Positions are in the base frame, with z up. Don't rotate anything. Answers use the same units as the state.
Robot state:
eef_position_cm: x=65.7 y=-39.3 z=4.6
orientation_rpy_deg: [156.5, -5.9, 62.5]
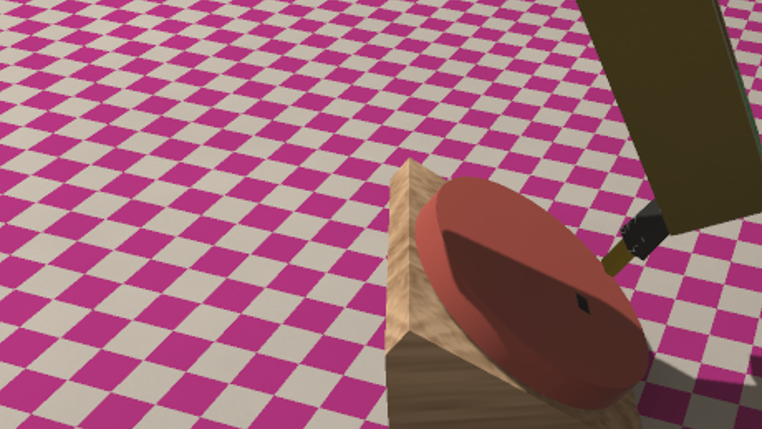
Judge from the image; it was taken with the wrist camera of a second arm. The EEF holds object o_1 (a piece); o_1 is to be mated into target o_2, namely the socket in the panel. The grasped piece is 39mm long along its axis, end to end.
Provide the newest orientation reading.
[156.5, -5.9, 62.5]
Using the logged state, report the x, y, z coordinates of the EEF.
x=65.7 y=-39.3 z=4.6
